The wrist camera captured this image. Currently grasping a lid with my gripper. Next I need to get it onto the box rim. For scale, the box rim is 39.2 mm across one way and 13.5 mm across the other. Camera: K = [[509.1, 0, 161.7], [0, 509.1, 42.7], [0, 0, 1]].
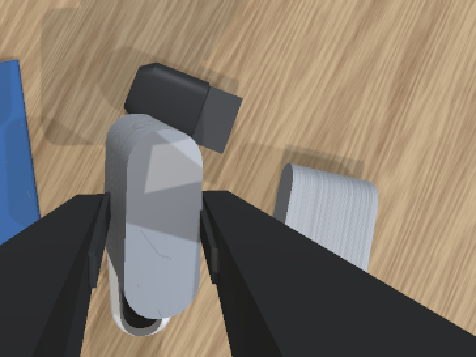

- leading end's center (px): (134, 187)
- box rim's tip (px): (138, 271)
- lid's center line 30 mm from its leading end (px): (159, 218)
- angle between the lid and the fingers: 14 degrees
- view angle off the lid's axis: 19 degrees
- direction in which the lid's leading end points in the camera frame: [-0.26, 0.02, 0.97]
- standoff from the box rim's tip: 15 mm
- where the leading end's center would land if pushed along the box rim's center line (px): (136, 179)
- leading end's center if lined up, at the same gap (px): (137, 288)
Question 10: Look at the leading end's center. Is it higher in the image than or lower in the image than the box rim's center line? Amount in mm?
higher, 29 mm
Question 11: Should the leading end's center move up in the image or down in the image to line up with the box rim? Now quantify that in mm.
down, 29 mm
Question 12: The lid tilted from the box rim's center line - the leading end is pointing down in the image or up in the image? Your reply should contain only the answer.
up
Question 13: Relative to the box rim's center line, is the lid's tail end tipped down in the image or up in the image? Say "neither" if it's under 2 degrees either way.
down
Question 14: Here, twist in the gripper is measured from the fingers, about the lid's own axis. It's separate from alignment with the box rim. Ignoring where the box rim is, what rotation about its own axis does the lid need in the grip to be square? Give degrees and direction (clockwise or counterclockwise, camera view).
3° counterclockwise
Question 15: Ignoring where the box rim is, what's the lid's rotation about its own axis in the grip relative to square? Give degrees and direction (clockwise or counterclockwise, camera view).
3° clockwise
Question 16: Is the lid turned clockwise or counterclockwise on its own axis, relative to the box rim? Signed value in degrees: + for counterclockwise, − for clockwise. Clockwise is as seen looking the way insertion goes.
-5
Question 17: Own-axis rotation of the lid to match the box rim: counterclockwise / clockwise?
counterclockwise
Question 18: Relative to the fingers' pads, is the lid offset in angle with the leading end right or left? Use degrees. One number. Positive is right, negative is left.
-13
